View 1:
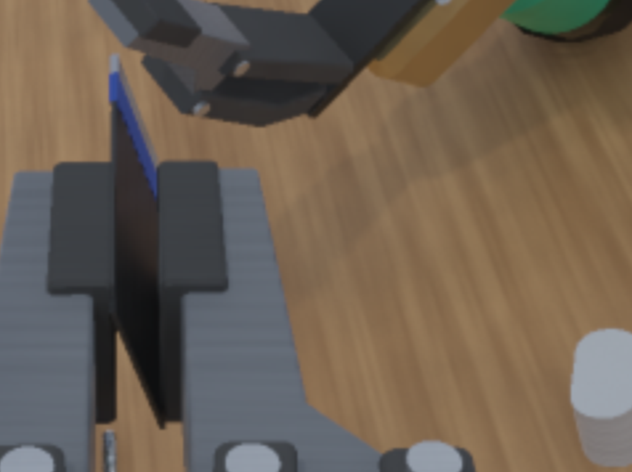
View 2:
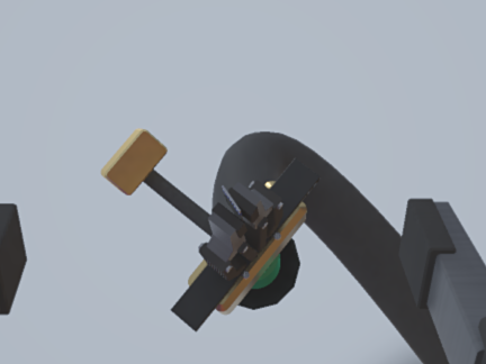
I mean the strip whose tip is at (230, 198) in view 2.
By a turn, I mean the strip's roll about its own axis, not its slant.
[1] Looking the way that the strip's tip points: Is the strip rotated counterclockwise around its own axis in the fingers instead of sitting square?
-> yes
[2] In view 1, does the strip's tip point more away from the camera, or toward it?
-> away
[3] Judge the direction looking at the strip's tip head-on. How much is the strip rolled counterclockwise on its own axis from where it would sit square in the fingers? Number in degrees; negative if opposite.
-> -17
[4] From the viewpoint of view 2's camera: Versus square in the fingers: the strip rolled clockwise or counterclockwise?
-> clockwise
